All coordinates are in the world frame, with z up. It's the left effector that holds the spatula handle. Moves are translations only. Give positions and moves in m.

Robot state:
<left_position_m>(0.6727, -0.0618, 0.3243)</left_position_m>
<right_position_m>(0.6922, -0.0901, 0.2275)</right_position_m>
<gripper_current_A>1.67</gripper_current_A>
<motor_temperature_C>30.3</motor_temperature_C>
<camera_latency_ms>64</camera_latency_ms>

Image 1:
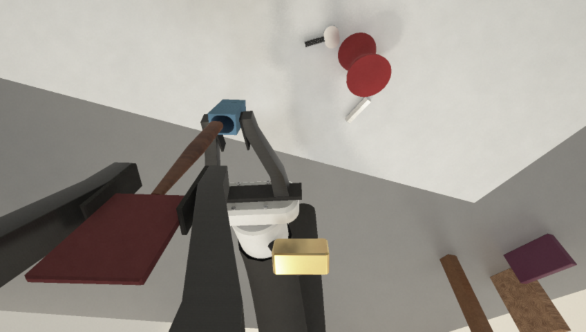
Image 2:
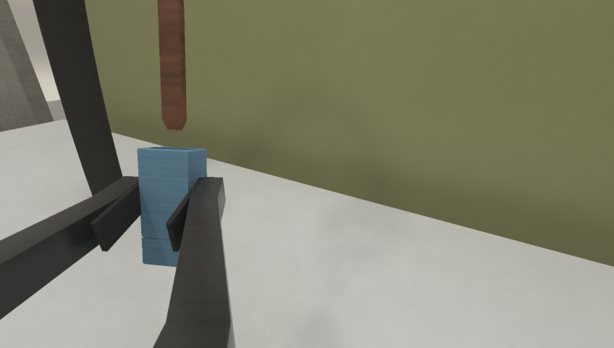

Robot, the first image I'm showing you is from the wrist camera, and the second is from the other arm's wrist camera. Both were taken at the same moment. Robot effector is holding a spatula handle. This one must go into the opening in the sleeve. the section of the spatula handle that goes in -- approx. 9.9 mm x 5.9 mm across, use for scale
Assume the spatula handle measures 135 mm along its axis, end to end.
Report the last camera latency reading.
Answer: 64 ms
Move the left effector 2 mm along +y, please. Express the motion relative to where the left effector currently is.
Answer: (0.0000, 0.0020, 0.0000)
